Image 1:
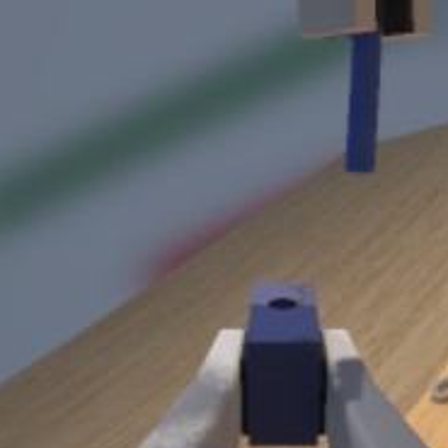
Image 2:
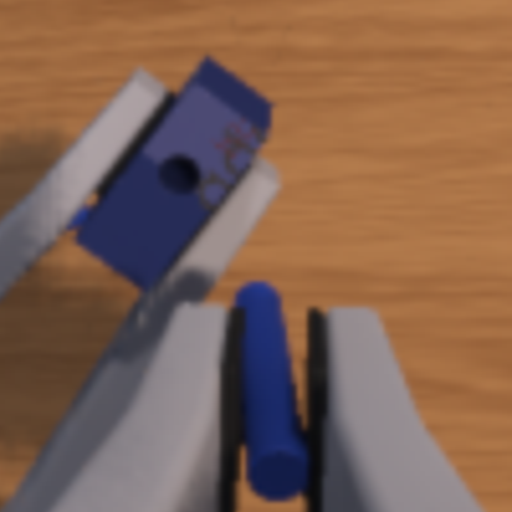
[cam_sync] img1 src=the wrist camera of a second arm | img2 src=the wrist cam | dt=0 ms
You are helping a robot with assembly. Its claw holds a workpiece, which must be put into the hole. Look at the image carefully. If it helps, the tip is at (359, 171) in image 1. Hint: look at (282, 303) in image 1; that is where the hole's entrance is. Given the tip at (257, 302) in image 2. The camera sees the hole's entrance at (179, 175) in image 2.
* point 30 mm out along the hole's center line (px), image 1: (282, 170)
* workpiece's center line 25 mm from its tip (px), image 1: (366, 53)
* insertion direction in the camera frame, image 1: [0.00, 0.99, 0.10]
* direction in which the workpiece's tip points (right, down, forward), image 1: [-0.05, 1.00, 0.05]
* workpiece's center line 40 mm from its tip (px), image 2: (273, 433)
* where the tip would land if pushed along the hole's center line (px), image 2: (264, 234)
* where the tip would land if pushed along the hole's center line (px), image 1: (355, 302)
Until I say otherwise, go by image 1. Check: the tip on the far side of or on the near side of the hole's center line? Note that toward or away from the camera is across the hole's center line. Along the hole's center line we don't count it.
far side
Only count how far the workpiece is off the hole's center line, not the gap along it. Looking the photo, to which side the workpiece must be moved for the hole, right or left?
Left
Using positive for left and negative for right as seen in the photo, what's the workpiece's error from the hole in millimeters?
-16 mm
